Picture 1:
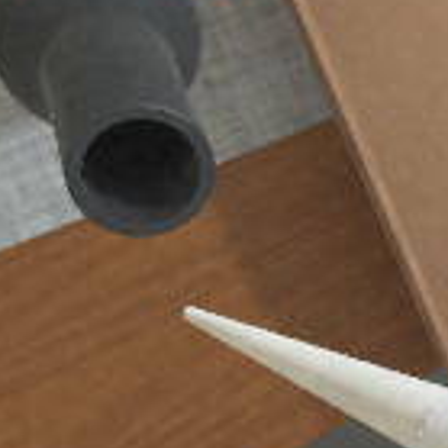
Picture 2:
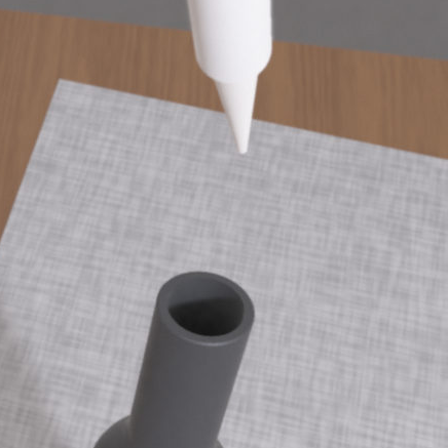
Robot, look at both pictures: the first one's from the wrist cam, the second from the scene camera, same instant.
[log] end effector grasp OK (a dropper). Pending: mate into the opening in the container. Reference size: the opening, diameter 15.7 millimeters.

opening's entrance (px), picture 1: [142, 172]
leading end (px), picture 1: [188, 313]
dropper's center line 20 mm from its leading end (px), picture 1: [303, 364]
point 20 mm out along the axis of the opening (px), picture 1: [161, 229]
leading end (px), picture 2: [242, 149]
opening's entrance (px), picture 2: [205, 306]
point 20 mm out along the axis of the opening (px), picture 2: [223, 238]
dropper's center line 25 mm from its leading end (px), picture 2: [237, 96]
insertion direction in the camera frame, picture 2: [-0.02, 0.66, 0.75]
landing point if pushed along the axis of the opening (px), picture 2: [201, 304]
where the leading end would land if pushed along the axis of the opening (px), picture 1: [143, 178]
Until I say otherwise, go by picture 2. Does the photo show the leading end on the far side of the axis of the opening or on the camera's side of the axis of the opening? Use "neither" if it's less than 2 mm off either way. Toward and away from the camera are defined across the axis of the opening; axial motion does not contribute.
neither
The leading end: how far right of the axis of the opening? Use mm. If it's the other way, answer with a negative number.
-1.0
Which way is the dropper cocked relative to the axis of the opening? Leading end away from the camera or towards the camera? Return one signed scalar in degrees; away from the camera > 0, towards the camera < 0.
29.3
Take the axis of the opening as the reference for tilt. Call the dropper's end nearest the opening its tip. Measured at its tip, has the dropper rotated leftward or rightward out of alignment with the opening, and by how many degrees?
Rightward, 6.5°
